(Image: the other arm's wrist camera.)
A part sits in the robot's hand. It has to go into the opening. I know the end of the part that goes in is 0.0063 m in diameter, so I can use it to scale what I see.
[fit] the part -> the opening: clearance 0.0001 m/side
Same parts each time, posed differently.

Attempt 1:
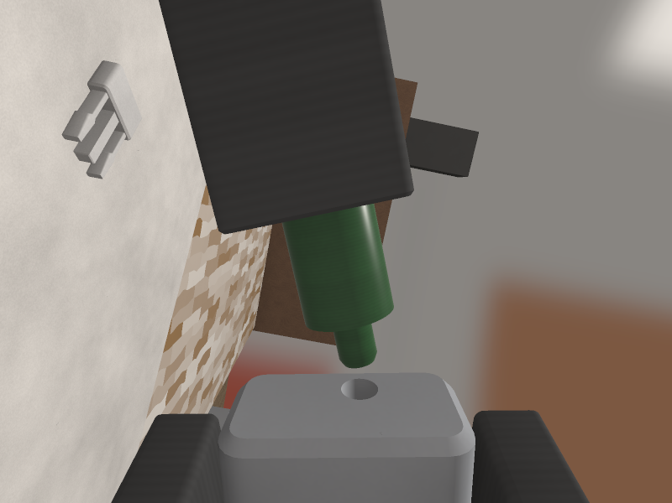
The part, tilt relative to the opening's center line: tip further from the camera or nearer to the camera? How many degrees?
nearer, 4°
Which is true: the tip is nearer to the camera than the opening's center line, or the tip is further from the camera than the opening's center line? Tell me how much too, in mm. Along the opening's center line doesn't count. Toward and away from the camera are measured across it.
nearer, 3.4 mm
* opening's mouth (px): [359, 388]
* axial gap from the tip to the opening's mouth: 7.4 mm

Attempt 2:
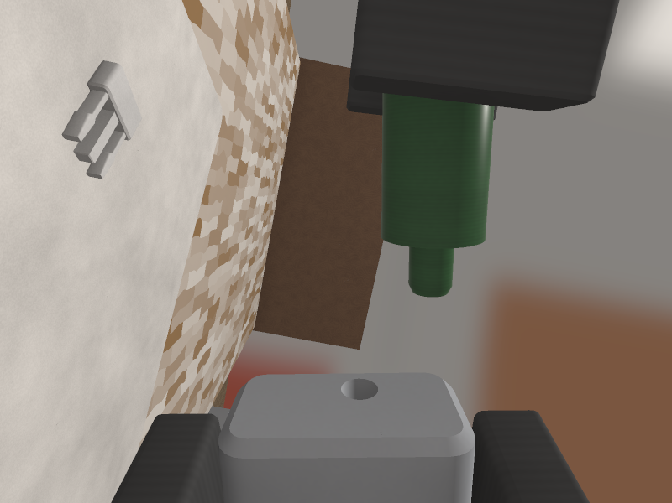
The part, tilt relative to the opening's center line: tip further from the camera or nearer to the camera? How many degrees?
0°
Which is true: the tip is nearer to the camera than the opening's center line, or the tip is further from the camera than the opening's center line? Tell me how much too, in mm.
nearer, 4.9 mm
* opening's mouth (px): [359, 388]
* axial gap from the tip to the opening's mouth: 20.2 mm

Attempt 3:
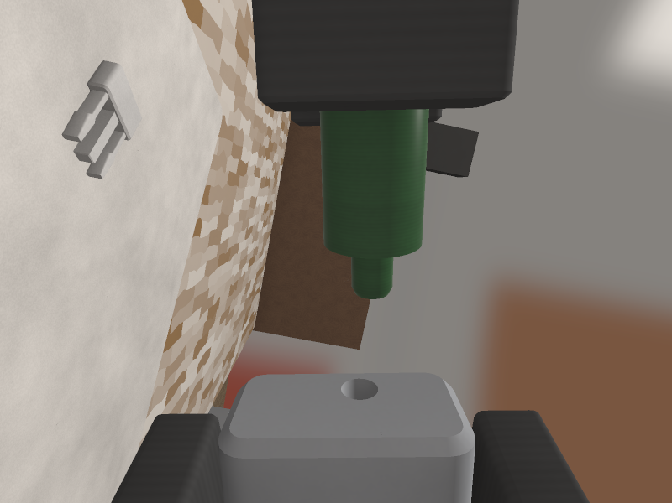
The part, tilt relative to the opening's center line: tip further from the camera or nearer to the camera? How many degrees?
further, 6°
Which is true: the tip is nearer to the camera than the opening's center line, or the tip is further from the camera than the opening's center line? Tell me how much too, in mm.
nearer, 3.8 mm
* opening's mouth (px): [359, 388]
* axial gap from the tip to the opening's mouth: 19.4 mm

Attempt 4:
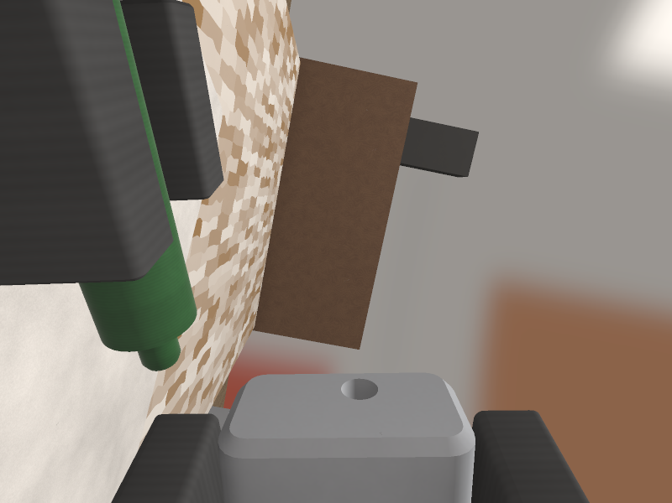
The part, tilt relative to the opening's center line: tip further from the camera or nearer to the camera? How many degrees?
further, 13°
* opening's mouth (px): [359, 388]
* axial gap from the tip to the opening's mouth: 6.8 mm

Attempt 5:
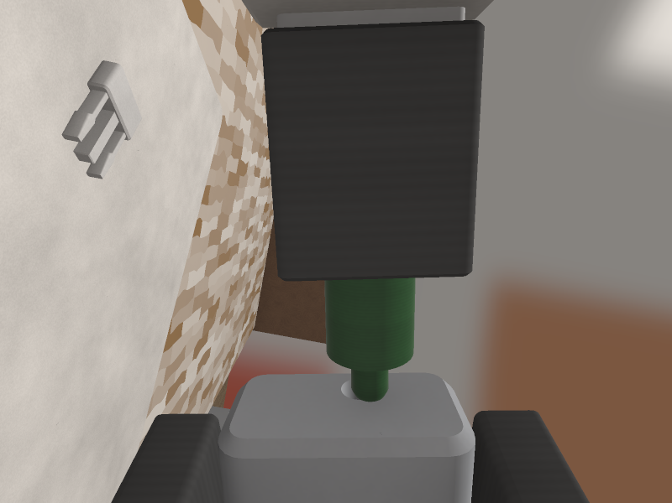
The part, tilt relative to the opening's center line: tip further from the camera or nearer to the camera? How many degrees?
0°
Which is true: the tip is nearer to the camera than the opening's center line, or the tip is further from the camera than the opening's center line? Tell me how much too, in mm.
nearer, 1.8 mm
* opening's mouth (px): [359, 388]
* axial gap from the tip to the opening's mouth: 0.4 mm
